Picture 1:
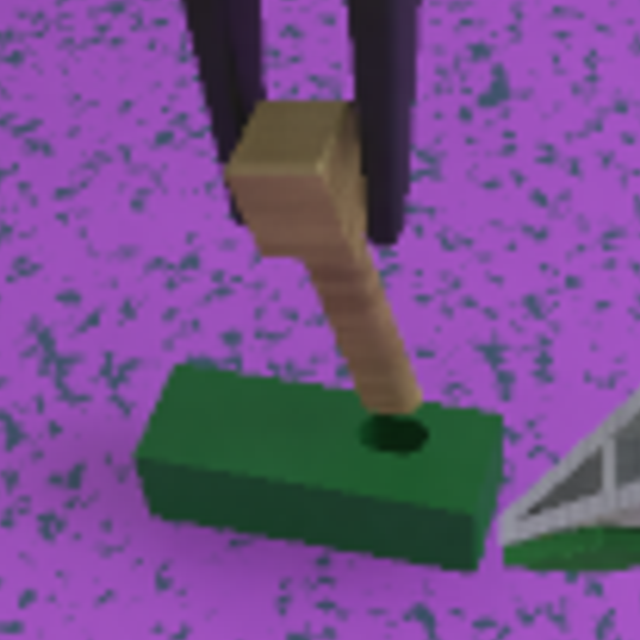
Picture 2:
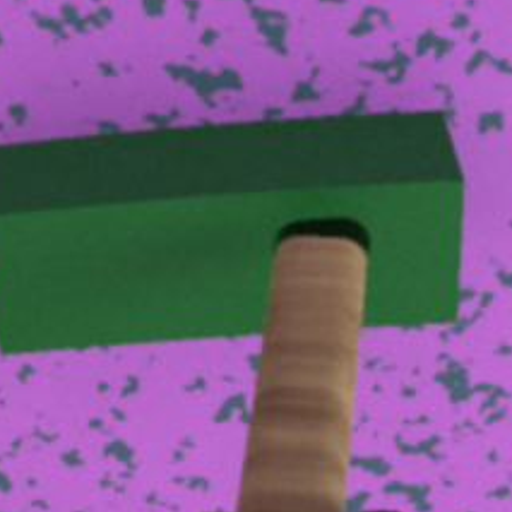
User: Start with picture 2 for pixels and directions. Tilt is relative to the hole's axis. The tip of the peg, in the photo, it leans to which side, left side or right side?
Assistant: right
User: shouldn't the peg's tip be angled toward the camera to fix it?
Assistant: no
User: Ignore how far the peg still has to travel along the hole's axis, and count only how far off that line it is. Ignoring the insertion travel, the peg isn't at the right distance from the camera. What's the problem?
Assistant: It's too close to the camera.
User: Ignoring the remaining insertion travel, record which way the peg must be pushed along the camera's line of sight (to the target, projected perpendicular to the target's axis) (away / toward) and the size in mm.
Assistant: Away, 3.3 mm
